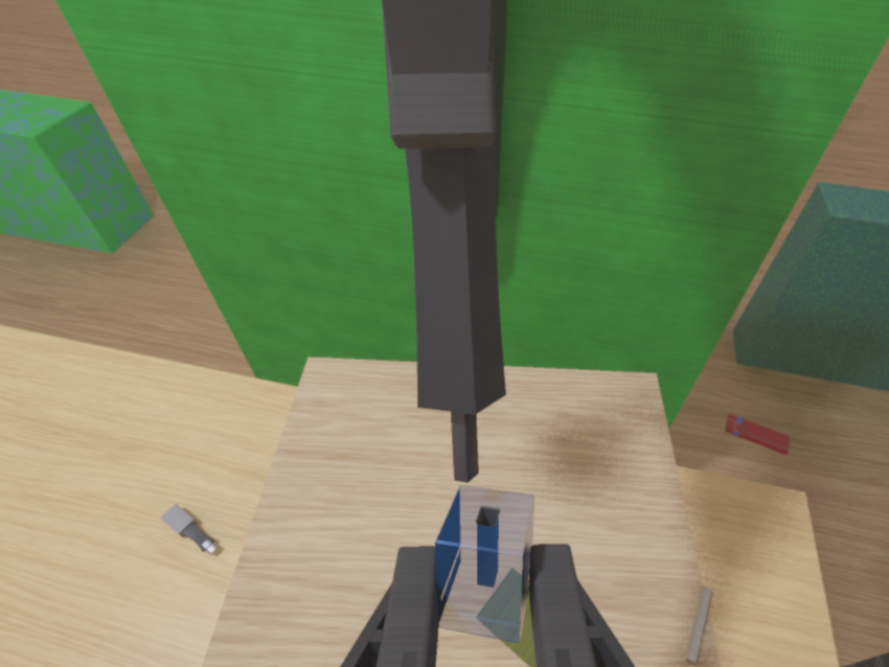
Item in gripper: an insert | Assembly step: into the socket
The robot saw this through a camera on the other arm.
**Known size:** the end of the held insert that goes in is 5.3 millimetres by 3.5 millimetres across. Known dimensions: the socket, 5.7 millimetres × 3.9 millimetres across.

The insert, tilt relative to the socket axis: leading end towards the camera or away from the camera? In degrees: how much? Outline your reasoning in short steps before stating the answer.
If it were straight, the insert would be seen about 56° from end-on
It's seen about 66° from end-on
Its rear end leans 66 - 56 = 10° away from the camera, so its leading end points towards the camera
Final answer: Towards, 10°
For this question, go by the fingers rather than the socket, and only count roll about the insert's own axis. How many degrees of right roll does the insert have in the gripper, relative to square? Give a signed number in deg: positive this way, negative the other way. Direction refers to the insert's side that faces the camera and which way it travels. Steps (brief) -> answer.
Across its leading end, its midline runs from (459, 475) to (474, 478)
Square in the fingers, that would run from (458, 477) to (474, 476)
So it's rolled about 29° left
Final answer: -29
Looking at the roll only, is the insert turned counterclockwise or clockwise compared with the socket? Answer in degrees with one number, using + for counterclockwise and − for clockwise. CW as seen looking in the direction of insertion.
-14
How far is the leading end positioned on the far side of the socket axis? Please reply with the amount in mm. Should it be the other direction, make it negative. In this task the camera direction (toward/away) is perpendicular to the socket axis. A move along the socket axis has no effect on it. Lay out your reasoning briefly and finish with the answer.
Leading end at (466, 477), socket at (488, 515)
Gap along the axis ≈ 9.2 mm
Pushed straight in, it lands at (467, 513)
Its miss has a component of 3.0 px away from the camera
Scale that way ≈ 3.03 px/mm
Offset = 3.0 / 3.03 = 1.0 mm
Final answer: 1.0
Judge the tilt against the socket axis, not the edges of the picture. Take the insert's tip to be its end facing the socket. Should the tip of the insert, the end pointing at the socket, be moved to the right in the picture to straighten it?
No
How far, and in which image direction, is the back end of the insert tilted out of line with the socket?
2° to the left
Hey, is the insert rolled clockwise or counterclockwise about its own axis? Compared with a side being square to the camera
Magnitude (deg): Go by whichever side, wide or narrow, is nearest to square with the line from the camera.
Clockwise, 29°
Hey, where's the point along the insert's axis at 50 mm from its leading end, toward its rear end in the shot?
(455, 235)
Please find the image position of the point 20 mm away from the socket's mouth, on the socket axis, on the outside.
(488, 434)
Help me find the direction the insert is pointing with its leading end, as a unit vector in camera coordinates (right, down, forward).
[0.04, 0.99, 0.16]
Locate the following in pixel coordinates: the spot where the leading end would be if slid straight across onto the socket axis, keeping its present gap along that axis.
(488, 479)
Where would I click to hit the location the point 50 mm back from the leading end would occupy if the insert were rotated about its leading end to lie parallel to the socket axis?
(464, 238)
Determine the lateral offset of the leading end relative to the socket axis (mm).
4.7 mm
